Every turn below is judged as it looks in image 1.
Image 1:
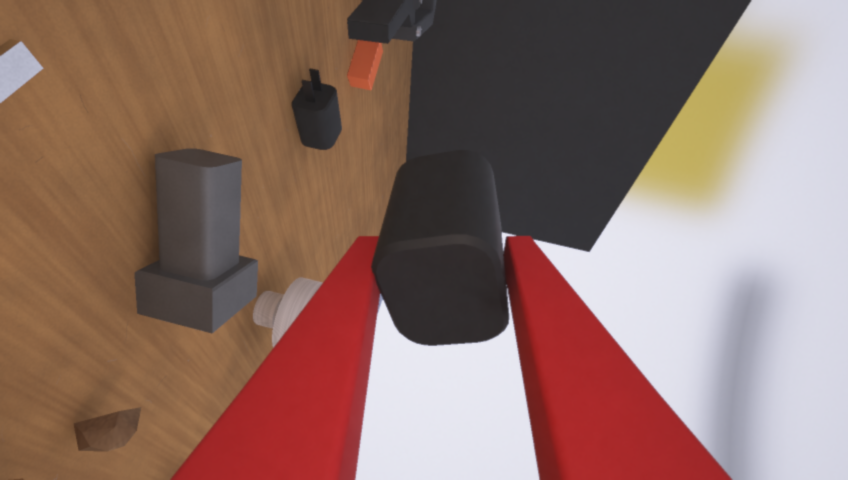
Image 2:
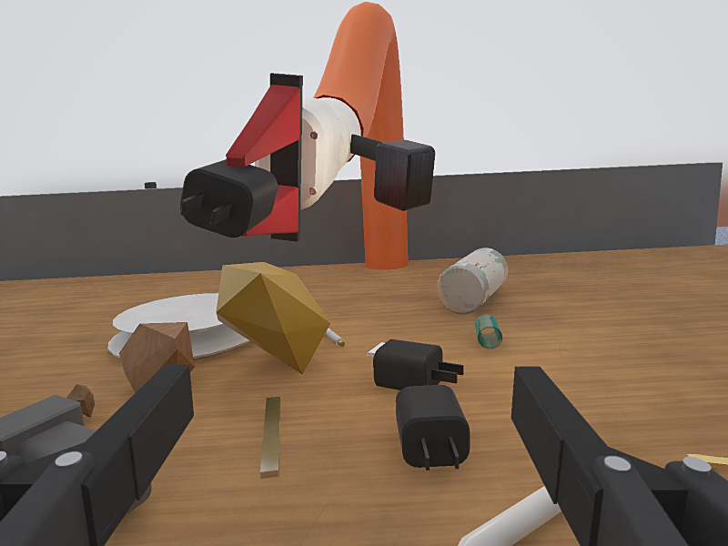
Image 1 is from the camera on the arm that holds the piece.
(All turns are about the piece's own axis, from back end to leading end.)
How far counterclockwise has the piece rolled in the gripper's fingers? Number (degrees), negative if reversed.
12
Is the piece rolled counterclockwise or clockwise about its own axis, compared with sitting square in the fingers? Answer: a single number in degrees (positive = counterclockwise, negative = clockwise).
12
